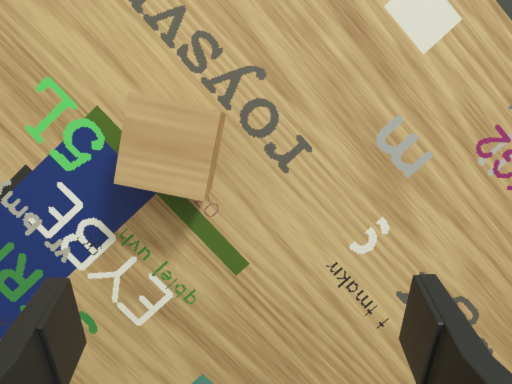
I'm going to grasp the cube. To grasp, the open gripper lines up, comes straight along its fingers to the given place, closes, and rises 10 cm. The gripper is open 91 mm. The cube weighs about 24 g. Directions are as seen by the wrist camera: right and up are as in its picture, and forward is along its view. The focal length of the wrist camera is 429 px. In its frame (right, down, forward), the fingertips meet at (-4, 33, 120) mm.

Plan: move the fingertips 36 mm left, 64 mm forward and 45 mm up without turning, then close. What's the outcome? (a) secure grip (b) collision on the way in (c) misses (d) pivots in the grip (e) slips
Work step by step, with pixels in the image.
Open fingertips: (56, 164) and (269, 163)
Their height above the table: 10 mm
Way in: clear.
The fingers overlap it by 27 mm from their tips.
Width at the pads: 37 mm
Once gripped, the pads press on it about 5° from head-on.
Weight: about 24 g
Center of mass: (174, 145)
The pads can hold that.
Answer: a

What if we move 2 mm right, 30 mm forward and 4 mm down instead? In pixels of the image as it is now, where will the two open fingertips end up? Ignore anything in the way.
(120, 297) and (380, 295)

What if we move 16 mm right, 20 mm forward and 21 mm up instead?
(153, 228) and (431, 226)

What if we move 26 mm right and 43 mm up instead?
(172, 156) and (497, 154)

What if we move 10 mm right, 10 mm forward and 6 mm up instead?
(127, 281) and (427, 279)

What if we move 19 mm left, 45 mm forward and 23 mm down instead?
(78, 338) and (315, 336)

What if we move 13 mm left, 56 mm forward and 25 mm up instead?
(102, 210) and (325, 209)
